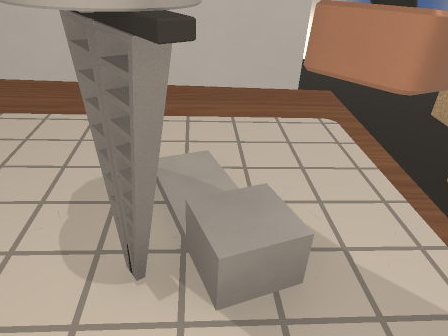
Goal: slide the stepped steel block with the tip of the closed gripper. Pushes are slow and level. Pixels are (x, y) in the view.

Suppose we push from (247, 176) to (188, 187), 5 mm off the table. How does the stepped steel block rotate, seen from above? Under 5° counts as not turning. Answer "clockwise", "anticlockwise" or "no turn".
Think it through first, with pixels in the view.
In the view, it goes mostly left.
The center of mass is at (225, 219). Projected to the push's height, it's at (224, 230).
The push's line passes above the center of mass.
Pushing left, above the center of mass, turns it counterclockwise.
Answer: anticlockwise
